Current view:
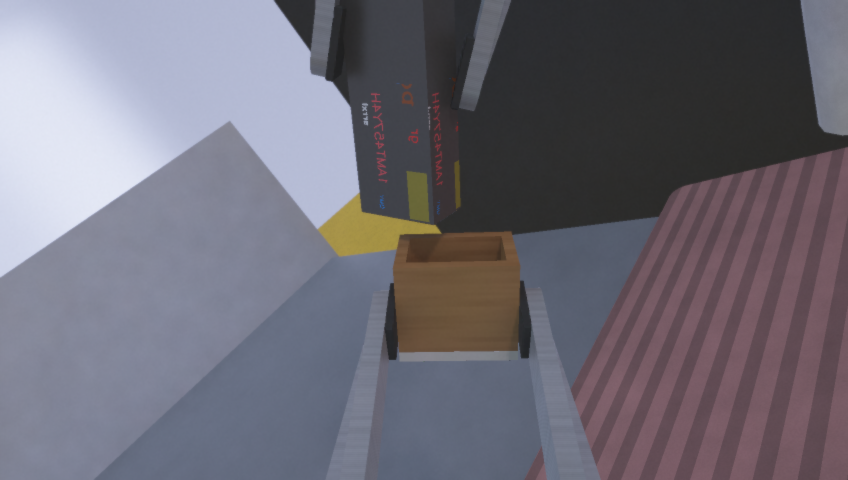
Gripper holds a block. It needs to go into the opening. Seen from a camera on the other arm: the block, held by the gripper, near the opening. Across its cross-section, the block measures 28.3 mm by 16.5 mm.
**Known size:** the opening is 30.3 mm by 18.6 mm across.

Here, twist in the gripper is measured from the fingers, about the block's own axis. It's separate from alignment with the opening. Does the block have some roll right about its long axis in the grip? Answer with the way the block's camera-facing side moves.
No
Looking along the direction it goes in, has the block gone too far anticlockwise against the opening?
No
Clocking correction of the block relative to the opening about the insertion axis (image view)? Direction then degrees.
CCW 30 deg
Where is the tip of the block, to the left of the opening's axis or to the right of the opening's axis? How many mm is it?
13.9 mm left
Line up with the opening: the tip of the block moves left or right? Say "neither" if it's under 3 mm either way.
Right
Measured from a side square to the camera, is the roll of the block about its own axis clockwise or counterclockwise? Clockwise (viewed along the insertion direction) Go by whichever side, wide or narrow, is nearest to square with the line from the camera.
Clockwise
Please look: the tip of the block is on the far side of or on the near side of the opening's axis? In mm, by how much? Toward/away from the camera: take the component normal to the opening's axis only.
12.0 mm to the far side
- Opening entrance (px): (455, 248)
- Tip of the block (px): (410, 210)
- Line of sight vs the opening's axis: 66°
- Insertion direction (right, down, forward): [0.04, 0.92, 0.40]
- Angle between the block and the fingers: 15°
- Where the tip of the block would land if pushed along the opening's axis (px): (412, 235)
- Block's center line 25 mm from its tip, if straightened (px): (406, 135)
